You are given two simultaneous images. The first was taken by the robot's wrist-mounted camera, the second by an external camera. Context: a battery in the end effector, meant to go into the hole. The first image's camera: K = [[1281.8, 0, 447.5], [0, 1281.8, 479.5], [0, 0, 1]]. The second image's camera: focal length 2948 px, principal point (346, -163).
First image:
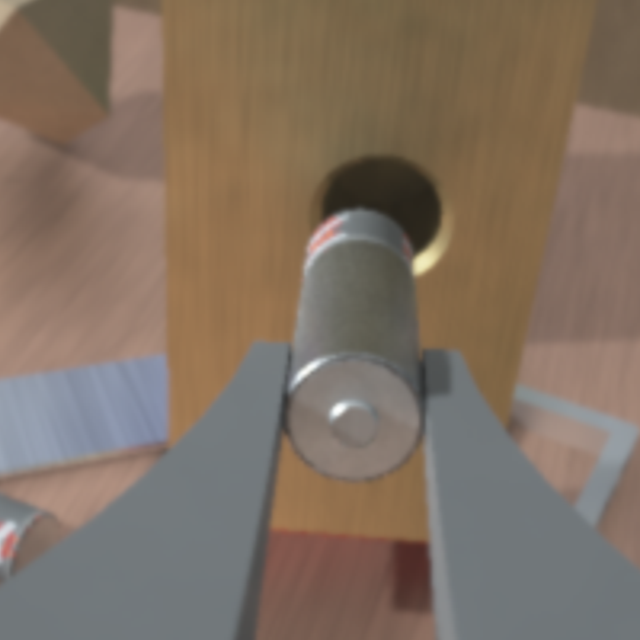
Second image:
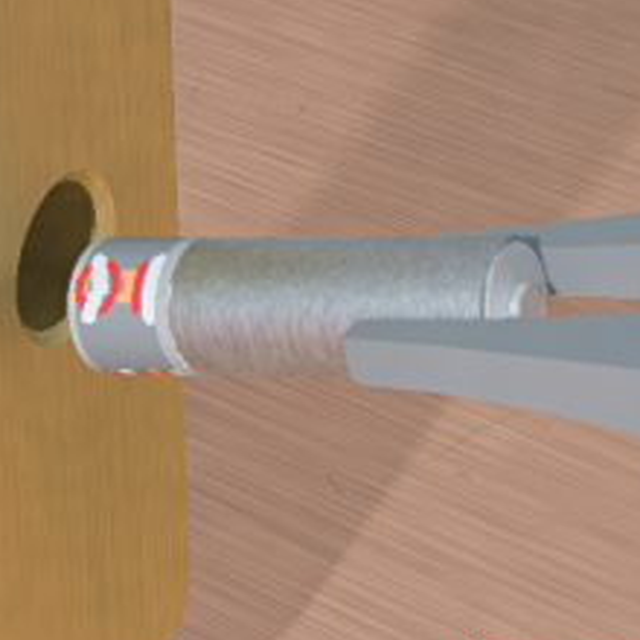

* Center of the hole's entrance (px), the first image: (381, 220)
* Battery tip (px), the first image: (360, 261)
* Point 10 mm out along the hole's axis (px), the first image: (380, 259)
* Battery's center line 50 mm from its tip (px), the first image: (354, 421)
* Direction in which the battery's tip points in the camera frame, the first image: [-0.05, -0.47, 0.88]
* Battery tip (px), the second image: (105, 304)
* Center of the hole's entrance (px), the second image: (67, 258)
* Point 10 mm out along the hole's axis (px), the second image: (145, 278)
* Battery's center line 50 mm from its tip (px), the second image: (518, 307)
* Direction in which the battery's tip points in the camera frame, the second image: [-0.85, 0.08, 0.51]
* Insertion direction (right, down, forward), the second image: [-0.88, -0.15, 0.44]
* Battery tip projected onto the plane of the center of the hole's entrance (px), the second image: (55, 291)
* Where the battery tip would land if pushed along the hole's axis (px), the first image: (361, 237)

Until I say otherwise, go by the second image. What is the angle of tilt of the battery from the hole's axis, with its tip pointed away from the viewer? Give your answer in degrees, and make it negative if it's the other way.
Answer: 8

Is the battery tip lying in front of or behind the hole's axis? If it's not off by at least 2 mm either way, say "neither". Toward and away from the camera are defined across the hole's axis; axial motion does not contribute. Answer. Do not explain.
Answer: neither

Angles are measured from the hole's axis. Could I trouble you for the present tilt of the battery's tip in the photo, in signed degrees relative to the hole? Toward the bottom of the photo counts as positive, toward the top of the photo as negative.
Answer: +11°

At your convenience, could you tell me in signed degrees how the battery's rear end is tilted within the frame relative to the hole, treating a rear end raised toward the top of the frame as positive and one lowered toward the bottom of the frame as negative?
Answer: +11°
